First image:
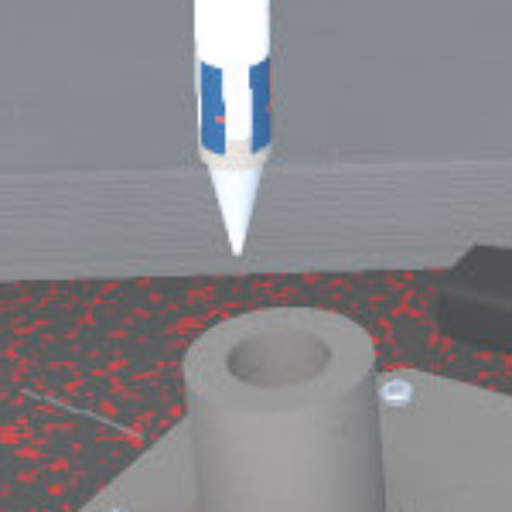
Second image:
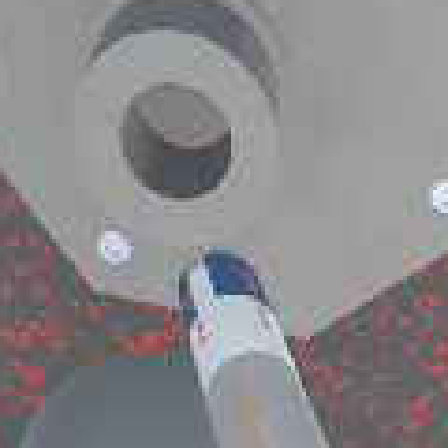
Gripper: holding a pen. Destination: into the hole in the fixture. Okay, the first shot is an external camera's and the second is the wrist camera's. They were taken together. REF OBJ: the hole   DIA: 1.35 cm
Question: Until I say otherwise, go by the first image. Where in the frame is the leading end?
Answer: [237, 252]
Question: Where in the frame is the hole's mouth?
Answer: [278, 358]
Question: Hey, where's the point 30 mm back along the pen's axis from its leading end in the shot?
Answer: [233, 53]
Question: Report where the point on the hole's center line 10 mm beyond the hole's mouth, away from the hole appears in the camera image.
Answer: [272, 293]
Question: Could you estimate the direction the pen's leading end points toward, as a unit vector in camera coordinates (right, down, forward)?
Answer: [-0.06, 0.81, 0.59]
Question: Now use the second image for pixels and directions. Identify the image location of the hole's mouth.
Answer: [176, 142]
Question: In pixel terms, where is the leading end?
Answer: [202, 241]
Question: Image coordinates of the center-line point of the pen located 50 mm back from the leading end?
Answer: [261, 416]
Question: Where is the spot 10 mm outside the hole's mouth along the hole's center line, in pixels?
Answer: [171, 166]
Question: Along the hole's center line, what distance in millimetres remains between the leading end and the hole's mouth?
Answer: 19.7 mm
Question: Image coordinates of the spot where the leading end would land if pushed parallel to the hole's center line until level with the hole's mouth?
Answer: [209, 189]
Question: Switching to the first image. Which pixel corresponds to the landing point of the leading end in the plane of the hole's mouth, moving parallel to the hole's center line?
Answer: [251, 383]
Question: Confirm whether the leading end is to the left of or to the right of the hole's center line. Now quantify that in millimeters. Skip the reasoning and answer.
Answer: left, 3.8 mm
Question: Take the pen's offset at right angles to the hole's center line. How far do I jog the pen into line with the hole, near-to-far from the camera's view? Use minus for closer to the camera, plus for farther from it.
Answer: +5.2 mm
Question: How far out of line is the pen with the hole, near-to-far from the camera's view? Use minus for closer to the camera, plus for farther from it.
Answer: -5.2 mm
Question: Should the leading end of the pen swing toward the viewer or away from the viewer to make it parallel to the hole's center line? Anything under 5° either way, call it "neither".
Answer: toward
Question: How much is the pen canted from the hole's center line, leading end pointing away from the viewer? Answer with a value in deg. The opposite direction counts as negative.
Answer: 7
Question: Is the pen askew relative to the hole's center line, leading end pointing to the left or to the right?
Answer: left
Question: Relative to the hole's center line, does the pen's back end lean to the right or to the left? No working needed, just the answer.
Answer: right
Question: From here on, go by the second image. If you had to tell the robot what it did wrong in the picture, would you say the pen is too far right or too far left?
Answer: I'd say it's too far right.
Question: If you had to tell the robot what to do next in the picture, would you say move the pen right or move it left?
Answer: I'd say move it left.
